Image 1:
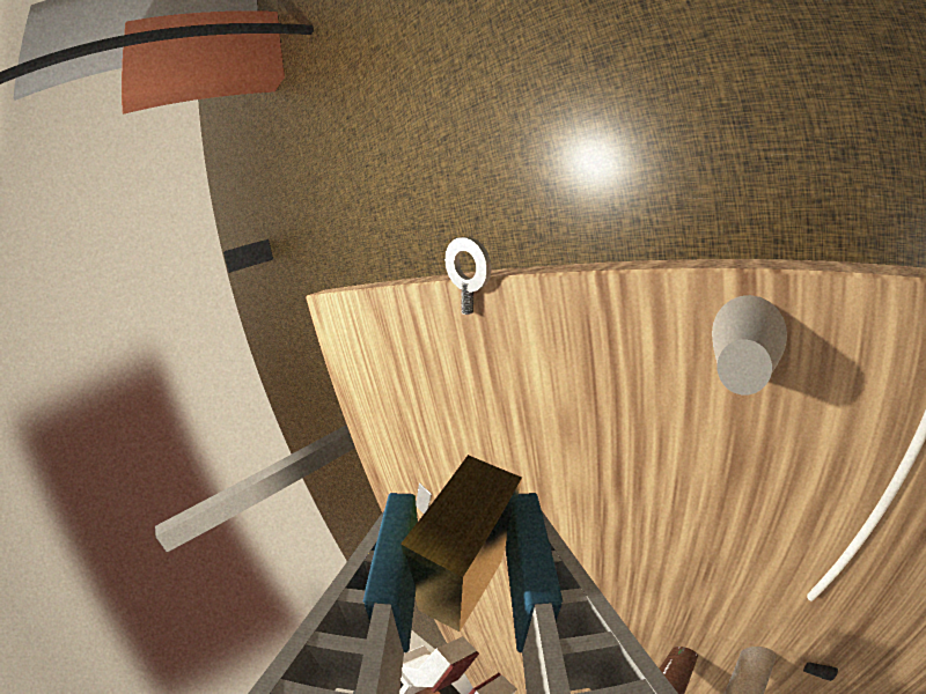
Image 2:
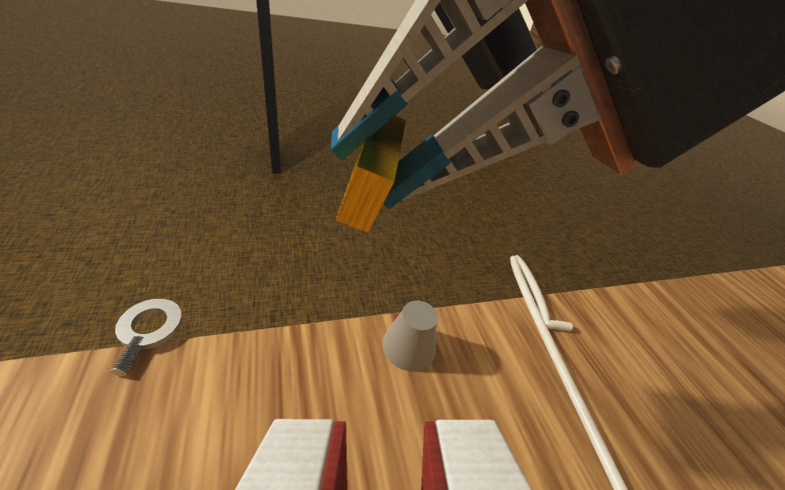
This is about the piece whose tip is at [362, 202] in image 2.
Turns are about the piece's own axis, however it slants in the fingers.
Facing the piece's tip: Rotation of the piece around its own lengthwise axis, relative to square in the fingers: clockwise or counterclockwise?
counterclockwise

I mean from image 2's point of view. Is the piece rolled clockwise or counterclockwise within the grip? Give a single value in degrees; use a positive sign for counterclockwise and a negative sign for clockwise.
29

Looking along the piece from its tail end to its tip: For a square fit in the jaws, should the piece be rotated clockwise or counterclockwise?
counterclockwise

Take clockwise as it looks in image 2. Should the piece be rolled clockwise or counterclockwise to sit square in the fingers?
clockwise
